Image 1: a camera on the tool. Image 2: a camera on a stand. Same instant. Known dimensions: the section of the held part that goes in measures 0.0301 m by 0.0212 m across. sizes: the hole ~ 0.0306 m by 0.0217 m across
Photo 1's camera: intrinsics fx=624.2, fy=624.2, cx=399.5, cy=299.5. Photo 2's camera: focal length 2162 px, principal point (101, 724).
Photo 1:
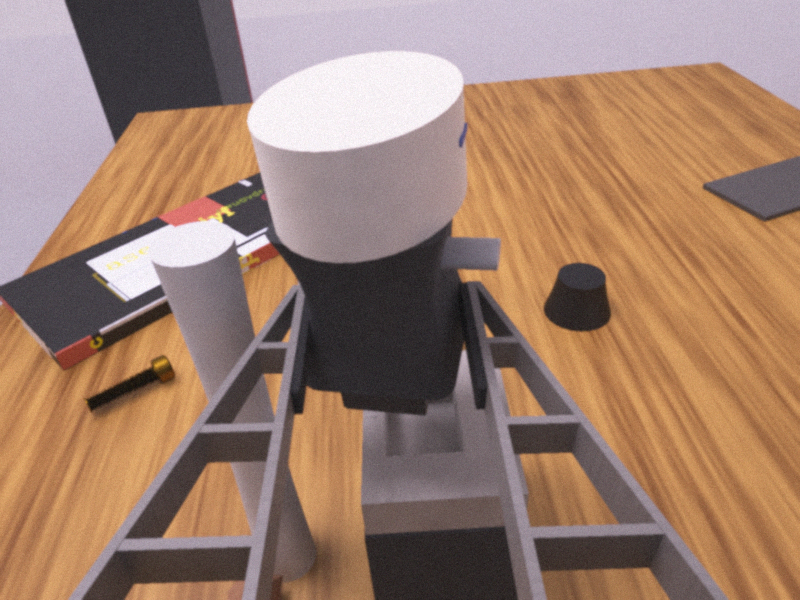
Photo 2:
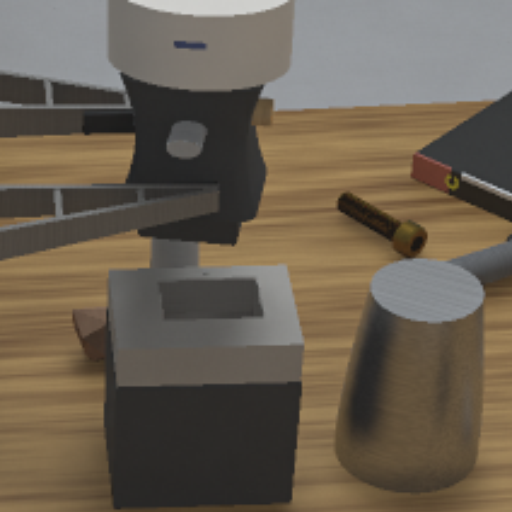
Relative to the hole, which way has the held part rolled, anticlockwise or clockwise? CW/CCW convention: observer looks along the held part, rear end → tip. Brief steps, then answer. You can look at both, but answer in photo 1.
Across its tip, its midline runs from (361, 369) to (434, 375)
Matched to the hole, that would run from (360, 376) to (435, 368)
So it's rolled about 14° clockwise
So: clockwise
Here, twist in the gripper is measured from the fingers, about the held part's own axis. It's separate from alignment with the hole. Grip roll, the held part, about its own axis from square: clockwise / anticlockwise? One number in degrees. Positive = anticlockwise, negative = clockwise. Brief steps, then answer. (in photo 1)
Across its tip, its midline runs from (361, 369) to (434, 375)
Square in the fingers, that would run from (360, 376) to (435, 368)
So it's rolled about 14° clockwise
So: -14
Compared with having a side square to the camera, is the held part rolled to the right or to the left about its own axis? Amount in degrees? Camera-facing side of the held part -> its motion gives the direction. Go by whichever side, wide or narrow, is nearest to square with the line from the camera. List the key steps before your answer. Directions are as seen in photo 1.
Across its tip, its midline runs from (361, 369) to (434, 375)
Square to the camera, that would run from (360, 377) to (434, 367)
So it's rolled about 18° to the left
So: 18° left
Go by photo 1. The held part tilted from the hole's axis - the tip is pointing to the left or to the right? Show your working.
Tip at (397, 372)
50 mm back along its center line: (374, 208)
If it were straight, that would be at (383, 207)
The difference has a component of 9.3 px to the left
At about 4.54 px/mm, that's 9.3 / 4.54 = 2.0 mm
Its rear end leans asin(2.0 / 50) = 2° that way, so its tip points to the right
So: right
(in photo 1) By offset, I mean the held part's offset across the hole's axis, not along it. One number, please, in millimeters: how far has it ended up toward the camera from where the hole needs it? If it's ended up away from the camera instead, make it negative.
+6.0 mm
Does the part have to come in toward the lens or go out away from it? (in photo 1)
out
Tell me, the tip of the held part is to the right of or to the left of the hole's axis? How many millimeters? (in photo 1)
5.9 mm left
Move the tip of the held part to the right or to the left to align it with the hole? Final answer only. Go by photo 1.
right
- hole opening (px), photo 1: (421, 412)
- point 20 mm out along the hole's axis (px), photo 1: (418, 362)
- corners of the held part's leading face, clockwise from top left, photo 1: (374, 335), (442, 339), (425, 415), (347, 408)
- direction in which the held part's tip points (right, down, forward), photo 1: [0.10, 0.79, 0.60]
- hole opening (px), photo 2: (210, 298)
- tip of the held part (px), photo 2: (192, 224)
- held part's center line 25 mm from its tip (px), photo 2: (195, 149)
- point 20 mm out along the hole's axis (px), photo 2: (213, 242)
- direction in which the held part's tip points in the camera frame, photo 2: [-0.01, 0.74, 0.67]
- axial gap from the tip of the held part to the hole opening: 22.6 mm
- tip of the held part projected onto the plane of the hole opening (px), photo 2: (189, 288)
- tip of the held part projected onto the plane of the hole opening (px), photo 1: (402, 429)
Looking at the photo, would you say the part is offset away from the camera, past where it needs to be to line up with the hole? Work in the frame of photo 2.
Yes
